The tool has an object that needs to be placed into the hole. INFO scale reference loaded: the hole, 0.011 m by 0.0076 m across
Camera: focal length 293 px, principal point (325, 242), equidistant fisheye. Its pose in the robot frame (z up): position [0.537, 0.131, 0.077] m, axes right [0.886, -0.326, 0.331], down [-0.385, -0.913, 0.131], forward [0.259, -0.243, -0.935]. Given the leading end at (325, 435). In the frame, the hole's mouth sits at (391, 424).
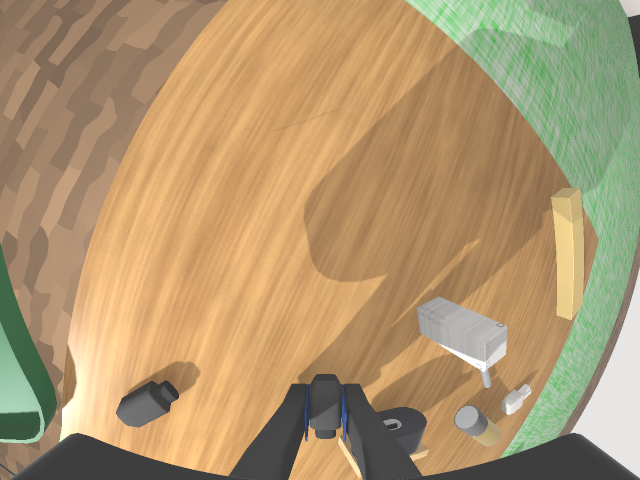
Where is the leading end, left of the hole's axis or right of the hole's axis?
left
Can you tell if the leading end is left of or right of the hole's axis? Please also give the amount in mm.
33 mm left
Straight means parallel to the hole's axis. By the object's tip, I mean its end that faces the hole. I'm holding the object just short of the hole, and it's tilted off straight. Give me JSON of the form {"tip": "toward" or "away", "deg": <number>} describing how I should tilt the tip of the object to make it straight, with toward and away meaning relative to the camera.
{"tip": "away", "deg": 5}
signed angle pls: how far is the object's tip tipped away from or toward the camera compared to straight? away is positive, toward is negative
-5°
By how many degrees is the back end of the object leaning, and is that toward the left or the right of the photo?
7°, toward the left.
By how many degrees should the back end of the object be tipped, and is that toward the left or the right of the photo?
7°, toward the right.
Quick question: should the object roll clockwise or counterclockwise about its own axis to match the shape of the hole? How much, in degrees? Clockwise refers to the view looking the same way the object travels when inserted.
20 deg counterclockwise
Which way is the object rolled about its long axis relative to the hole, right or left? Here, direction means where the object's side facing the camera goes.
left
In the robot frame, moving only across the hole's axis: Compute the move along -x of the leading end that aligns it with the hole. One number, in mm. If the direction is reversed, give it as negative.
-35
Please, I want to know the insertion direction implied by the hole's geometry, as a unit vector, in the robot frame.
[-0.44, -0.90, 0.00]
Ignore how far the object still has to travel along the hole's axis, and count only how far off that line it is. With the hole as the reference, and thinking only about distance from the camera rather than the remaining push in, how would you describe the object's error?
Closer to the camera than the target
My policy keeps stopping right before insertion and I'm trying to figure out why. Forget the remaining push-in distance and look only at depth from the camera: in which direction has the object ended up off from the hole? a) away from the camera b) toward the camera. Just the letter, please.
b
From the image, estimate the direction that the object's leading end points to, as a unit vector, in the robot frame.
[-0.39, -0.91, 0.13]
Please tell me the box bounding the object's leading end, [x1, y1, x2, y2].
[315, 431, 336, 439]
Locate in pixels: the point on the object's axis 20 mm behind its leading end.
(325, 403)
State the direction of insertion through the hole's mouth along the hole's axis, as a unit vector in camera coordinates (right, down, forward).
[-0.09, 0.99, 0.11]
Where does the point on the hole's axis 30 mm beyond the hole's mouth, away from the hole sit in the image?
(401, 381)
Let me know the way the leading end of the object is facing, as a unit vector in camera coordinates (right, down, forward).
[0.00, 1.00, 0.00]
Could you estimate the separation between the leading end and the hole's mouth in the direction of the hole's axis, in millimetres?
2
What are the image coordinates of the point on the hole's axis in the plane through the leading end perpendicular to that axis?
(391, 421)
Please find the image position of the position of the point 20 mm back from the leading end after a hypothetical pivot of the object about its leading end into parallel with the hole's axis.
(329, 406)
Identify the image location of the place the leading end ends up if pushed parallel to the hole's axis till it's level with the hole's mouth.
(325, 437)
